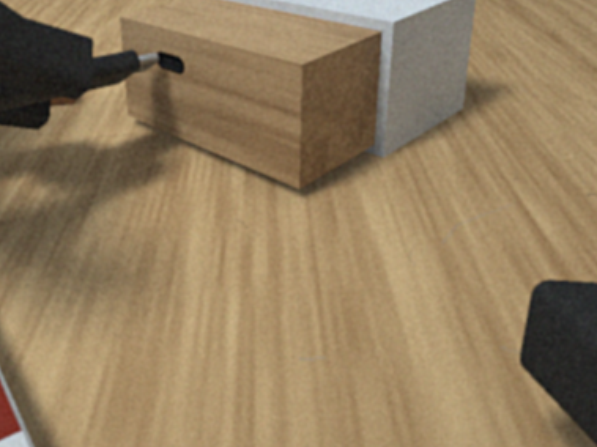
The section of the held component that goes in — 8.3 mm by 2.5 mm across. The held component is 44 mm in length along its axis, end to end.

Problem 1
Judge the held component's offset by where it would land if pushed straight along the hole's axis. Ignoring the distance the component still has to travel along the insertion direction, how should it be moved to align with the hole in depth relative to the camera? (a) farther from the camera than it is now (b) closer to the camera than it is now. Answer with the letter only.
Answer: b

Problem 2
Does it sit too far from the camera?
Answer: Yes.

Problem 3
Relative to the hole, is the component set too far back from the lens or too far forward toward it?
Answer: Too far back from the lens, 4 mm.

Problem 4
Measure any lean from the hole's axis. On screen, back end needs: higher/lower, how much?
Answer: Lower, 6°

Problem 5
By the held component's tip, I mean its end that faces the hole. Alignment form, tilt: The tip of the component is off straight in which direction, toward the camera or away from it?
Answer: The tip is off straight by 2° toward the camera.

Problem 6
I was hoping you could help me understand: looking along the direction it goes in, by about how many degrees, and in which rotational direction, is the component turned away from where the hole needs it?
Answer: 35° counterclockwise

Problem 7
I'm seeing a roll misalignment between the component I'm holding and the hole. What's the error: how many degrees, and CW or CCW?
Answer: 35° CCW

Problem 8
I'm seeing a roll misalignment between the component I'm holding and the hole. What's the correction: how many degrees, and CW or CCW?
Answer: 35° CW

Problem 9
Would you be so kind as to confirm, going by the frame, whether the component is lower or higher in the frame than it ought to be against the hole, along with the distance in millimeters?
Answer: Higher, 2 mm

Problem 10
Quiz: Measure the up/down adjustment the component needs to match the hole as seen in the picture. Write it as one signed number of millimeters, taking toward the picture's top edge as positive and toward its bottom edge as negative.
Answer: -2 mm

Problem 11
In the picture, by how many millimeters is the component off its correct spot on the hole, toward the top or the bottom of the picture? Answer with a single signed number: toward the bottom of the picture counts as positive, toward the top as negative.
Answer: -2 mm
